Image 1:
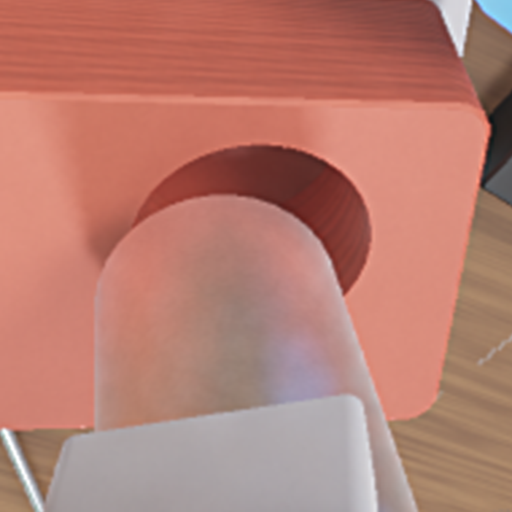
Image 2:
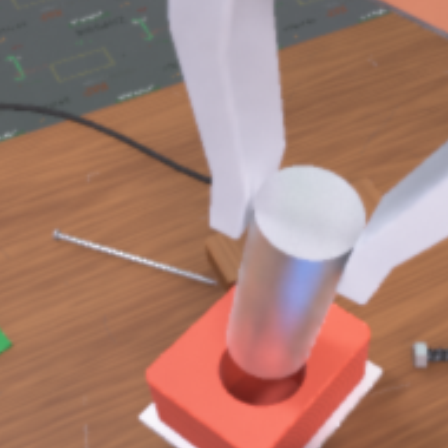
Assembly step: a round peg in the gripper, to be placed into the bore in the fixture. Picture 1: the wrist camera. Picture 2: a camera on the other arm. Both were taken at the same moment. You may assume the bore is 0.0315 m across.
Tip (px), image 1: (217, 307)
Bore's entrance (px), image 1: (252, 245)
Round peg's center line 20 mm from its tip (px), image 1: (232, 391)
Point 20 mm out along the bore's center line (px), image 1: (267, 348)
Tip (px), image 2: (269, 339)
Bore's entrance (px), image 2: (262, 367)
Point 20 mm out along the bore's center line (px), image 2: (260, 336)
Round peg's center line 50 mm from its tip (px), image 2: (293, 264)
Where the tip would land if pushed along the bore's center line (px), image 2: (270, 356)
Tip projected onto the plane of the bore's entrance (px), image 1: (211, 251)

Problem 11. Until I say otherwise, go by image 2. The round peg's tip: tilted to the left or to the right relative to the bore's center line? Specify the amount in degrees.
Left, 9°

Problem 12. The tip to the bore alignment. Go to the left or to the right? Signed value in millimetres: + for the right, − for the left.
-3

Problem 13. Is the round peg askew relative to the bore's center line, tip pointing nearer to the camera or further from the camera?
Further

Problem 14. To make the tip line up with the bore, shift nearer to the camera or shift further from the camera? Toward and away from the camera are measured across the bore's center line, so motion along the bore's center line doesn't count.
Nearer

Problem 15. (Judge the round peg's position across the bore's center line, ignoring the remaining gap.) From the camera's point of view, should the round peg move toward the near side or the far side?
Toward the near side.
